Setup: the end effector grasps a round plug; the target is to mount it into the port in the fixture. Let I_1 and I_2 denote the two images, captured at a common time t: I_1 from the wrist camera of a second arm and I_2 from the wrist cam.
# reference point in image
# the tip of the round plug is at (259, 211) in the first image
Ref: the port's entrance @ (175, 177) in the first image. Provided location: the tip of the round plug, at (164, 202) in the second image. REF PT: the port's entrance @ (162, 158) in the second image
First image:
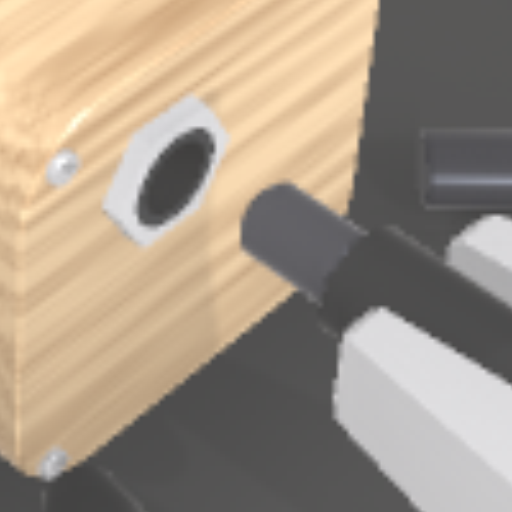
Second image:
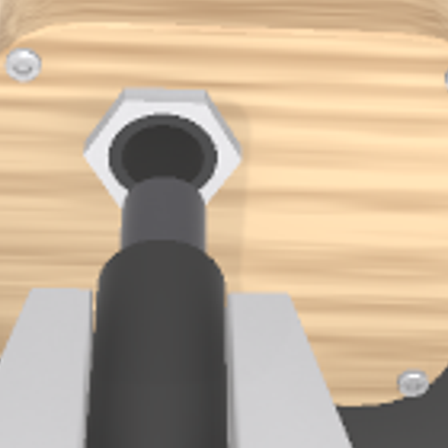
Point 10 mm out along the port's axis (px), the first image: (242, 223)
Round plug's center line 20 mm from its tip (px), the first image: (401, 308)
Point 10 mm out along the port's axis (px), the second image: (161, 212)
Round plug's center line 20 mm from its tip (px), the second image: (160, 329)
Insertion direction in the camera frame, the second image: [-0.02, -0.55, 0.83]
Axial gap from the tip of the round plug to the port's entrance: 11.9 mm
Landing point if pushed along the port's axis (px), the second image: (165, 137)
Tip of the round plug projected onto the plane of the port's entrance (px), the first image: (178, 157)

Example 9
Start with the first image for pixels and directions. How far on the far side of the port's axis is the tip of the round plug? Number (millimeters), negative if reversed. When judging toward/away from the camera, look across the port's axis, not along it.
-2.3

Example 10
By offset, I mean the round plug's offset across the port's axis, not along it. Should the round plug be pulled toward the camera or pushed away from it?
pushed

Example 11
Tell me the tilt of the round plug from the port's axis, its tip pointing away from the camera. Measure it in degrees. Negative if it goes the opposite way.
0
